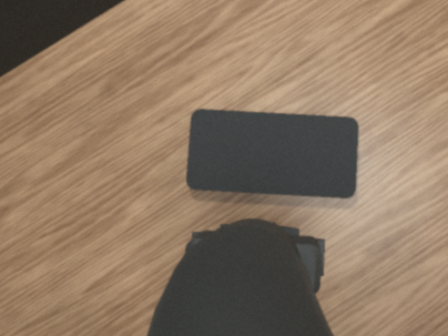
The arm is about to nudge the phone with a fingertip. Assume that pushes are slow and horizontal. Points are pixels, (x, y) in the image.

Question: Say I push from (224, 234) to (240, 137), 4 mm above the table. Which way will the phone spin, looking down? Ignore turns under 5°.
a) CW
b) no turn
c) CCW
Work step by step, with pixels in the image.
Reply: In the image, it goes mostly up.
The center of mass is at (273, 153).
The push's line passes left of the center of mass.
Pushing up, left of the center of mass, turns it clockwise.
Answer: a
